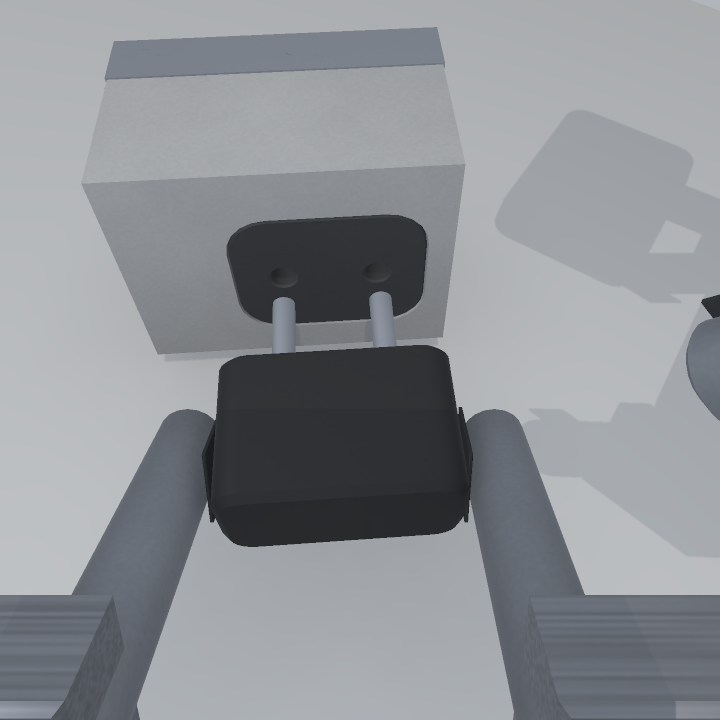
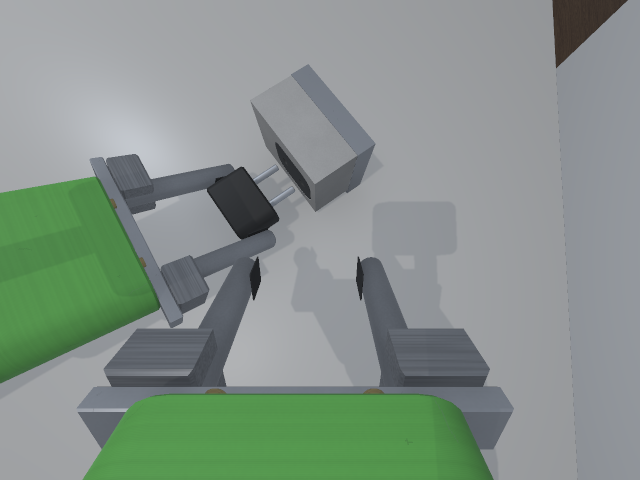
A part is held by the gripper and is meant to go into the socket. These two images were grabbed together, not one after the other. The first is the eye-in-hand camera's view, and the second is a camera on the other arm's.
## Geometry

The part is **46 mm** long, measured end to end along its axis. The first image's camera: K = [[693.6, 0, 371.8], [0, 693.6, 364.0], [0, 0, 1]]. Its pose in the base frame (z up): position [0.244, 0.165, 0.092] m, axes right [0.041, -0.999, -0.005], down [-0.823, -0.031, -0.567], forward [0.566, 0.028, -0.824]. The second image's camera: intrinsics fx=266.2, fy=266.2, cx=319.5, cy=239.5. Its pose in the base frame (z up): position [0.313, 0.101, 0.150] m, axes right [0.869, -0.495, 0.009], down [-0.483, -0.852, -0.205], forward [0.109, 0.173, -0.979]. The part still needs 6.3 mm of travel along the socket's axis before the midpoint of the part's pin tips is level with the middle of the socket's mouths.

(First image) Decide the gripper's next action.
It's lined up and straight, so slide it straight in.
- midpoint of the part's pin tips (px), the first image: (332, 299)
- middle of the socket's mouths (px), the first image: (330, 275)
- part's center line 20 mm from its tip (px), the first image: (336, 384)
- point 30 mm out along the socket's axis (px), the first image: (336, 401)
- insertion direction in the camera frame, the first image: [-0.07, -0.82, 0.57]
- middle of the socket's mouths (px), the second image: (293, 172)
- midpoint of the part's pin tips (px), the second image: (285, 177)
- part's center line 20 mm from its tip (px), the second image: (260, 194)
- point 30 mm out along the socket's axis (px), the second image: (255, 197)
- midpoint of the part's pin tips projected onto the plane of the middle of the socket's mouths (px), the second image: (293, 172)
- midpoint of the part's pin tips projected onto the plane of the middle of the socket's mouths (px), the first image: (330, 275)
